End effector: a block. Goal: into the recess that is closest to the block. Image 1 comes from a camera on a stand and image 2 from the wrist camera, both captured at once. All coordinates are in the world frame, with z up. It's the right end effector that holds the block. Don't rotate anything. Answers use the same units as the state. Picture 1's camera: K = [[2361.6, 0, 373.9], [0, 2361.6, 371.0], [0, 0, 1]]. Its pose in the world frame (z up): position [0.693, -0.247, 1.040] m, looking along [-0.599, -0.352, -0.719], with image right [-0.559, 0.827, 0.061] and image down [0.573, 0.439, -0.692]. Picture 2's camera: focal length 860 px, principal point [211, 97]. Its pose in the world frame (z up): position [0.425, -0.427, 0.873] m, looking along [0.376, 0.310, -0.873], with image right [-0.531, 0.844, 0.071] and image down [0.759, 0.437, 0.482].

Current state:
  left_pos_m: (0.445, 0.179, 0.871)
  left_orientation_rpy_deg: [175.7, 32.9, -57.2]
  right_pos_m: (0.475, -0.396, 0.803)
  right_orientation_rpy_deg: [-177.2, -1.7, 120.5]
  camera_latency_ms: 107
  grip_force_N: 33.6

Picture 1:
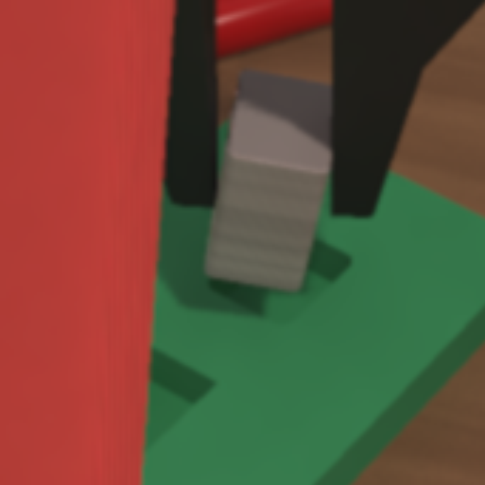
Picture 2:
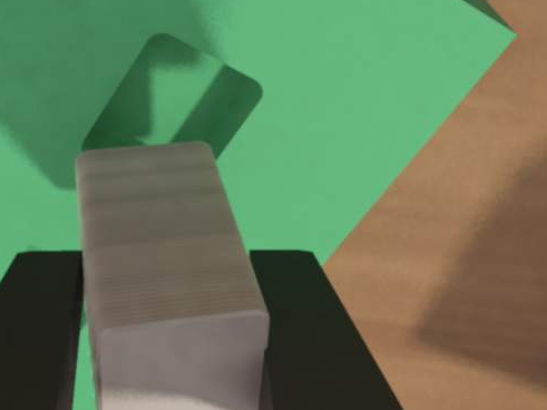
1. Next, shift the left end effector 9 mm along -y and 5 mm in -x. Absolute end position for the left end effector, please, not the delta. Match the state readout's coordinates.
(0.440, 0.170, 0.871)
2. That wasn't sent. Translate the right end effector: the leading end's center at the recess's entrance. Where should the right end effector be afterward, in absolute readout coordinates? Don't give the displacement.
(0.469, -0.396, 0.792)
